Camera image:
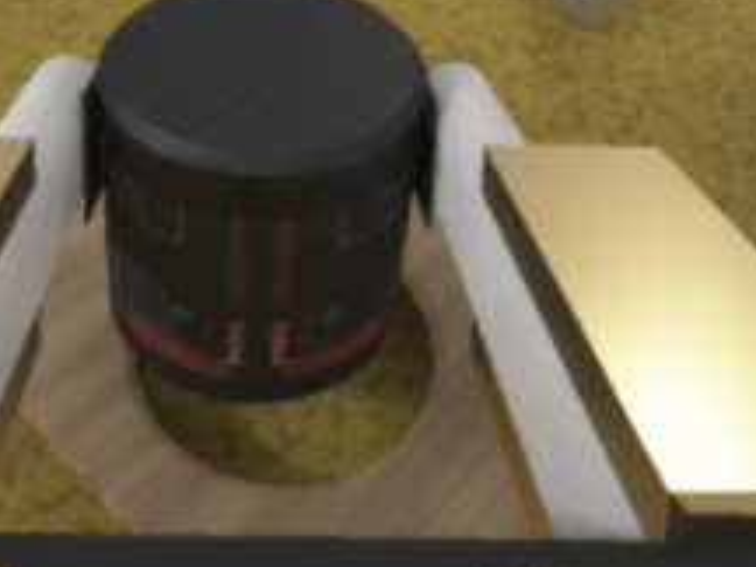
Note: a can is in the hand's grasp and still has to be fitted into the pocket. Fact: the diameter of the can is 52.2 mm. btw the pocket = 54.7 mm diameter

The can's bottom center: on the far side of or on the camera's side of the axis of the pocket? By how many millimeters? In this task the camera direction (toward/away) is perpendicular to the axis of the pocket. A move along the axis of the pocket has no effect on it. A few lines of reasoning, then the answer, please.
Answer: Bottom at (253, 288), pocket at (284, 340)
Gap along the axis ≈ 7.5 mm
Pushed straight in, it lands at (252, 314)
Its miss has a component of 23.8 px away from the camera
Scale that way ≈ 4.52 px/mm
Offset = 23.8 / 4.52 = 5.3 mm
=> Far side, 5.3 mm
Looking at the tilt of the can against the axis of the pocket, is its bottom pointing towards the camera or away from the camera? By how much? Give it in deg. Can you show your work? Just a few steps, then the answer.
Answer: Bottom at (253, 288)
50 mm back along its center line: (262, 66)
If it were straight, that would be at (259, 76)
The difference has a component of 10.3 px away from the camera
At about 4.03 px/mm, that's 10.3 / 4.03 = 2.6 mm
Its back end leans asin(2.6 / 50) = 3° that way, so its bottom points towards the camera
=> Towards, 3°
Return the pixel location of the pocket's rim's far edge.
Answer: (287, 227)
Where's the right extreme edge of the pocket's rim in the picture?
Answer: (434, 347)
